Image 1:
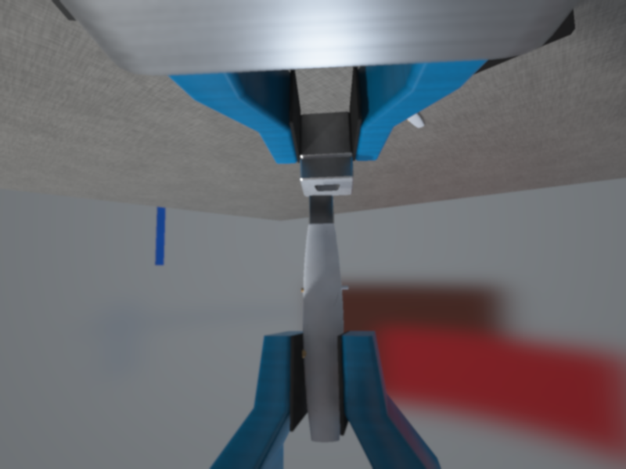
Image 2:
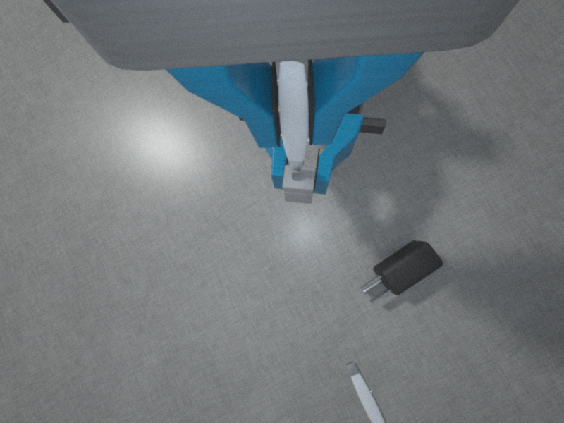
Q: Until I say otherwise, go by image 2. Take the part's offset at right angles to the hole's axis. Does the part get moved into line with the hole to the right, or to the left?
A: right
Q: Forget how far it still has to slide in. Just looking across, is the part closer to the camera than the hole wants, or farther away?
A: farther away
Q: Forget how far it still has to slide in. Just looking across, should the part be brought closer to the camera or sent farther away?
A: closer
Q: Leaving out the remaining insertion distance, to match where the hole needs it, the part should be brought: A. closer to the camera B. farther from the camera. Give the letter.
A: A
